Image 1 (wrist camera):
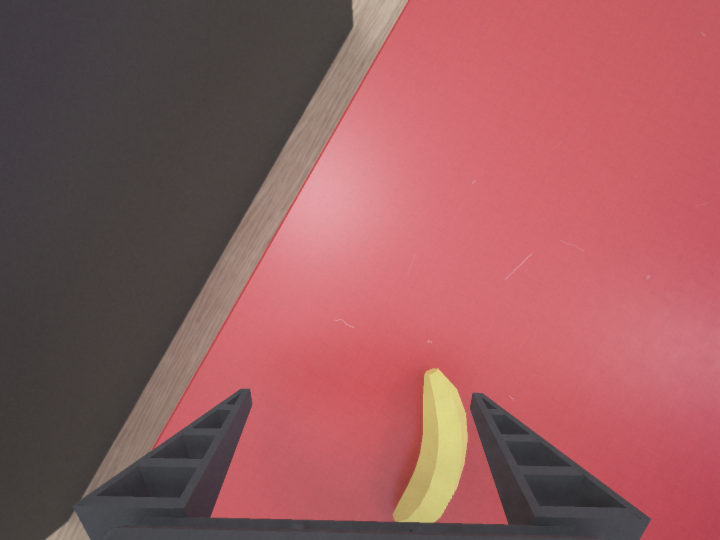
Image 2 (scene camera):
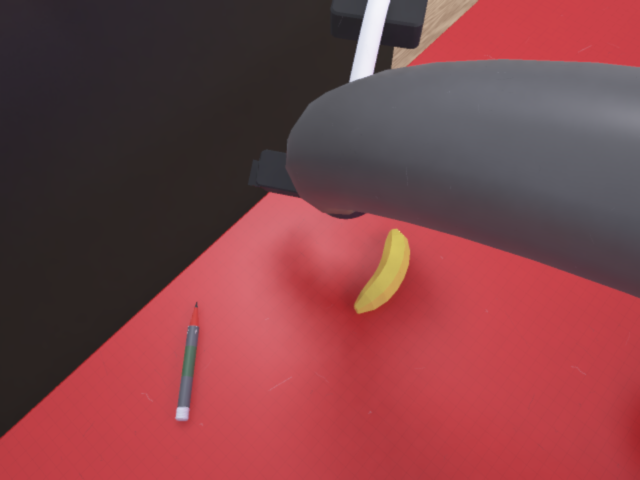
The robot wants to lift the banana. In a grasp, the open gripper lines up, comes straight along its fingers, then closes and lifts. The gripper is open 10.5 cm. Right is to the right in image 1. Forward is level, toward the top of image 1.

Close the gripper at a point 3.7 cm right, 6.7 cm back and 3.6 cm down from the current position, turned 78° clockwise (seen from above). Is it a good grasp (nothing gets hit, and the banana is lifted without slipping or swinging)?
No.
